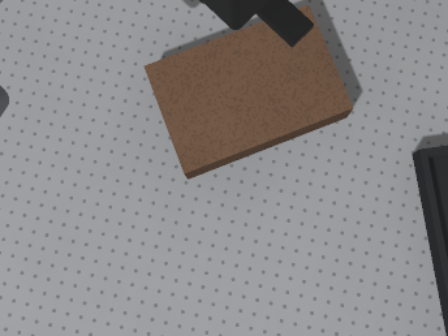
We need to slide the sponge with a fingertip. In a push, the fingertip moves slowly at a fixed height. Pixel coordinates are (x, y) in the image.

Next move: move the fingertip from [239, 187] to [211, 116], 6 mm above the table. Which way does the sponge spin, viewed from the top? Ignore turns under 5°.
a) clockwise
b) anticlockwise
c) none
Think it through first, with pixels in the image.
In the image, it goes mostly up.
The center of mass is at [247, 92].
The push's line passes left of the center of mass.
Pushing up, left of the center of mass, turns it clockwise.
Answer: a
